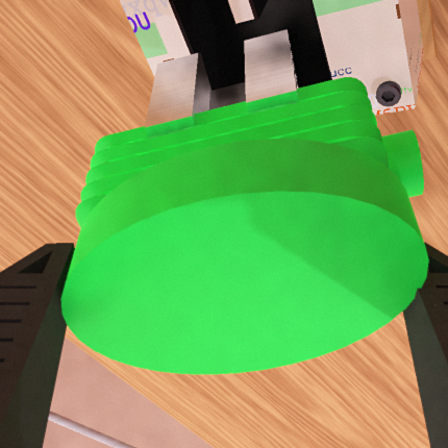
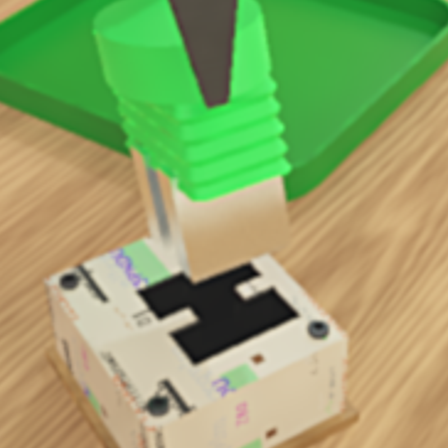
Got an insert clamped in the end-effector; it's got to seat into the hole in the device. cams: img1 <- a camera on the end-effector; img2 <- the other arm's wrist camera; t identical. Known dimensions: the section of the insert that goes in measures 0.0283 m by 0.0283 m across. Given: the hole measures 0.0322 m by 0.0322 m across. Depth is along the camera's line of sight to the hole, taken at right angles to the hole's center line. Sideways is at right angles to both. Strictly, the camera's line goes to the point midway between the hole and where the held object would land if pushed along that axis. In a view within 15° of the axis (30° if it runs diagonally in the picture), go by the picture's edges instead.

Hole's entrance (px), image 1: [255, 51]
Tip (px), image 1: [237, 104]
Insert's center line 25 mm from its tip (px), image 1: [237, 164]
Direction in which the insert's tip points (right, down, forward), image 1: [0.00, -0.71, 0.70]
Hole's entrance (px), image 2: [216, 303]
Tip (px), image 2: [221, 244]
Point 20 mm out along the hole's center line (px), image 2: [213, 248]
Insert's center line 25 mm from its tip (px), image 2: [203, 158]
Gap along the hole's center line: 20 mm
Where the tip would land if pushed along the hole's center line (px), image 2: [223, 300]
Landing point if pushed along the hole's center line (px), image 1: [258, 60]
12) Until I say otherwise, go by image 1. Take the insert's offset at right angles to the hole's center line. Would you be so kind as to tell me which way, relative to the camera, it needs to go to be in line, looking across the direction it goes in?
Toward the camera
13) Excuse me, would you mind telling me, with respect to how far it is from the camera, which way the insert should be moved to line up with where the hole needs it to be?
Nearer the camera
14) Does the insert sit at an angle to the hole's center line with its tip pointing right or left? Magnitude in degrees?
Left, 11 degrees
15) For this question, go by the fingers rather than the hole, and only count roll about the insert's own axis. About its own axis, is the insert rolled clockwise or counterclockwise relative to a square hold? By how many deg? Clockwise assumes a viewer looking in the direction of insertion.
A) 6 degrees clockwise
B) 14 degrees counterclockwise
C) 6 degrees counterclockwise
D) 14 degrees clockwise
B
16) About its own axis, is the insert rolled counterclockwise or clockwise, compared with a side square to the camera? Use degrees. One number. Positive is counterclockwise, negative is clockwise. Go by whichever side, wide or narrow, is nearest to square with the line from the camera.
+14
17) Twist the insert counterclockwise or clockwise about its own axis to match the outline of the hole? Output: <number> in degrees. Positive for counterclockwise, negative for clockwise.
+5
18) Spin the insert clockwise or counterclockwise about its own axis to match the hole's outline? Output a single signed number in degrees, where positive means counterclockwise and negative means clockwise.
+5
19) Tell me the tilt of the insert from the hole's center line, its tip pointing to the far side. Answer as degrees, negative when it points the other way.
+11
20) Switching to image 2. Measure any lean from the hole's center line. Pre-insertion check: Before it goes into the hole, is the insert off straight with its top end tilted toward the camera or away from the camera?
Its top end is tilted 14° away from the camera.
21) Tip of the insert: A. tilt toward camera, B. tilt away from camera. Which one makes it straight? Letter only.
B
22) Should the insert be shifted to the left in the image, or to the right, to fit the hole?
It should be shifted to the left.
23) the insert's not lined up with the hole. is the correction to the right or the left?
to the left
